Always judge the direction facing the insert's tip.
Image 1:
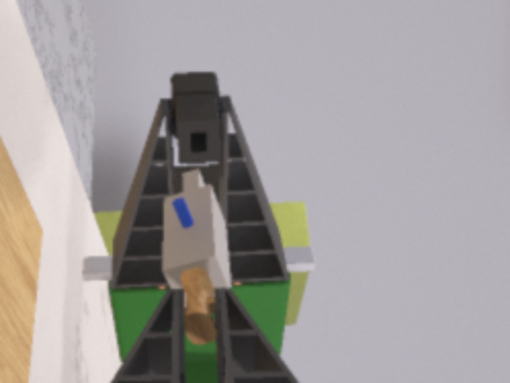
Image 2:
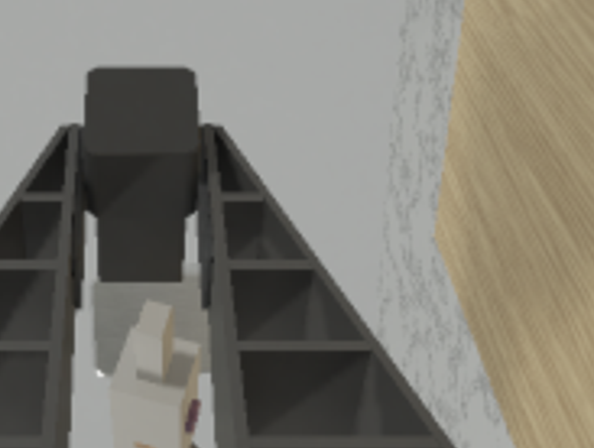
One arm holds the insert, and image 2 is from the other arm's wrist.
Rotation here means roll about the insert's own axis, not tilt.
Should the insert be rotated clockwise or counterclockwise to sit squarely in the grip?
Counterclockwise
